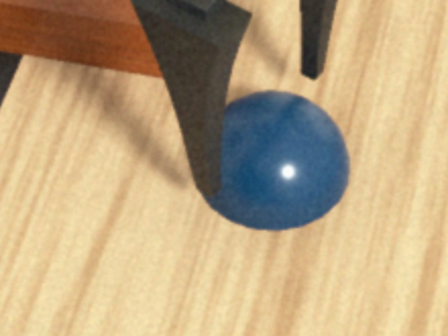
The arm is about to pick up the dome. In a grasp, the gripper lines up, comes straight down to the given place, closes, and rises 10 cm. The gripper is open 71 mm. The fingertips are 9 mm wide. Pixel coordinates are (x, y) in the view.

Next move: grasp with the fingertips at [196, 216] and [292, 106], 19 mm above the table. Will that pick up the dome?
No.
